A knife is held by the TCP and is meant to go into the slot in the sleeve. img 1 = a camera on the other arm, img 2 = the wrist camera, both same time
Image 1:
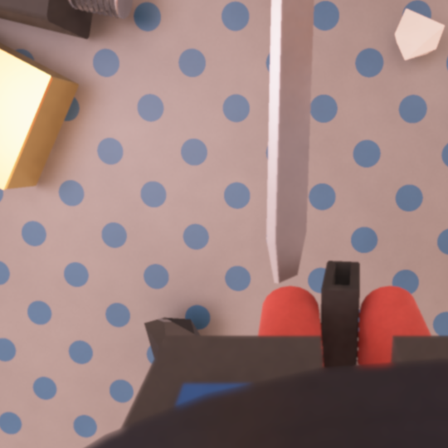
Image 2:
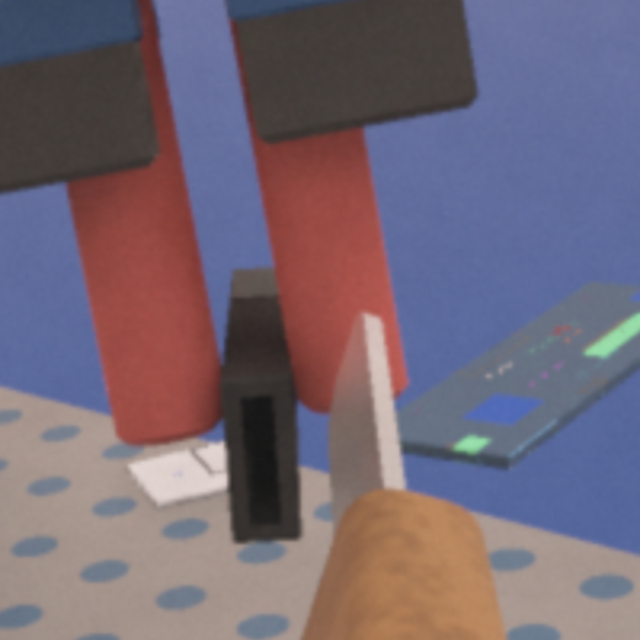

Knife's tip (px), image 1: [286, 278]
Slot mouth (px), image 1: [342, 273]
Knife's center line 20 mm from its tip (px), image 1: [289, 167]
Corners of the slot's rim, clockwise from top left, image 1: [335, 262], [350, 263], [349, 285], [332, 284]
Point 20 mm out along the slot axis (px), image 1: [345, 175]
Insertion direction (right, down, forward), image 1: [-0.01, 0.97, 0.24]
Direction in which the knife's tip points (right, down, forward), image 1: [-0.03, 0.99, 0.15]
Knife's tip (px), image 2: [351, 346]
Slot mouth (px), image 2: [261, 461]
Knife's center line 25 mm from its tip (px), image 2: [360, 444]
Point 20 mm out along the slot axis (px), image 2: [259, 526]
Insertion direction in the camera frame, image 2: [0.01, -0.28, 0.96]
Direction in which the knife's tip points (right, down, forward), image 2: [0.01, -0.37, 0.93]
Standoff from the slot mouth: 3 mm
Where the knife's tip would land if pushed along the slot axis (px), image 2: [350, 340]
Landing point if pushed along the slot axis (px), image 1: [286, 292]

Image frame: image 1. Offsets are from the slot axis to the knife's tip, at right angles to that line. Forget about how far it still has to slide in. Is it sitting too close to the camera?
Yes

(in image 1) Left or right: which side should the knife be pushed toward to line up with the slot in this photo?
right

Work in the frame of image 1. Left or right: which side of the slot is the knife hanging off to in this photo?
left

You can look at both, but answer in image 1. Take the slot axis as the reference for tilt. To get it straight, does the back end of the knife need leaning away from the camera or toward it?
Toward the camera

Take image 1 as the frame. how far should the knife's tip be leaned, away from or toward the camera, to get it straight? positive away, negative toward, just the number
+6°

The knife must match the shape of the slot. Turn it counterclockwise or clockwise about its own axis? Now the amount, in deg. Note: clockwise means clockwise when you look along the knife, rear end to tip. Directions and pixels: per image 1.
Counterclockwise, 20 deg

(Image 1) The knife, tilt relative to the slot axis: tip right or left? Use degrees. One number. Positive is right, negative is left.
-1
